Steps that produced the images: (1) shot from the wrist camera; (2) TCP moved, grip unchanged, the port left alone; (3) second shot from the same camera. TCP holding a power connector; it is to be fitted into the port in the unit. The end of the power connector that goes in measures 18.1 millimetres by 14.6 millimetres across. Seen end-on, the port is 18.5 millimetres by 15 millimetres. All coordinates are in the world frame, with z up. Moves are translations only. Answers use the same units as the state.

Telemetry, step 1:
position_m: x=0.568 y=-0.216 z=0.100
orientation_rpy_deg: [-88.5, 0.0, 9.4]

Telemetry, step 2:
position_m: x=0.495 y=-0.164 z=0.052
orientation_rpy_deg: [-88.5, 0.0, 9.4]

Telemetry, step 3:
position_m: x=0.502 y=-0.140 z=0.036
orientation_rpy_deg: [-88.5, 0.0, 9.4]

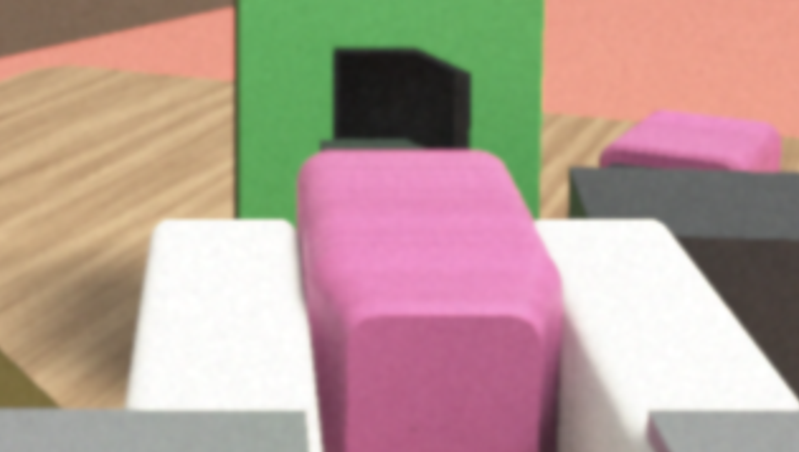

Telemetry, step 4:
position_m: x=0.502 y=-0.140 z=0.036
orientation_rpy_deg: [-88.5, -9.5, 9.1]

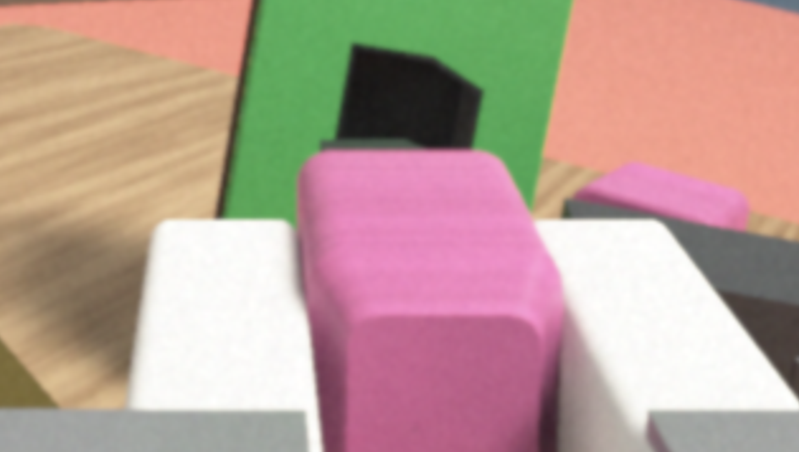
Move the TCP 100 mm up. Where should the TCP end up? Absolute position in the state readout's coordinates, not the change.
x=0.502 y=-0.140 z=0.136
